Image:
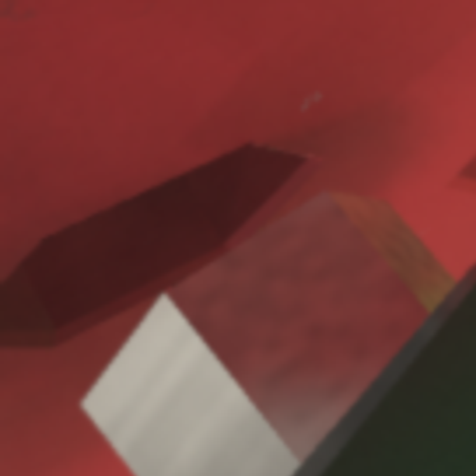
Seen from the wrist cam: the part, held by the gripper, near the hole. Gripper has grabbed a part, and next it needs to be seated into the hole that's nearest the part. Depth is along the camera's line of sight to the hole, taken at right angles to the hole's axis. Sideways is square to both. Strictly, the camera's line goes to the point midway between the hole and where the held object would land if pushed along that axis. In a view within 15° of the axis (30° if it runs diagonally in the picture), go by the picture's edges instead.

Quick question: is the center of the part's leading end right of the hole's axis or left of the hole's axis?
right

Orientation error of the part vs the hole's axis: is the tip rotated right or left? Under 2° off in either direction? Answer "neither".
left

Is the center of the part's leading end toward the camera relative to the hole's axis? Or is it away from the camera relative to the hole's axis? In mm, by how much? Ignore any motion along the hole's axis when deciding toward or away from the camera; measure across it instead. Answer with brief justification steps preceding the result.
Tip at [245, 294], hole at [149, 247]
Gap along the axis ≈ 5.2 mm
Pushed straight in, it lands at [194, 204]
Its miss has a component of 16.5 px toward the camera
Scale that way ≈ 6.69 px/mm
Offset = 16.5 / 6.69 = 2.5 mm
Answer: toward, 2.5 mm
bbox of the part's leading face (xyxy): [91, 191, 380, 402]
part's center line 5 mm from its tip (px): [309, 373]
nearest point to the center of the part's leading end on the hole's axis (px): [199, 337]
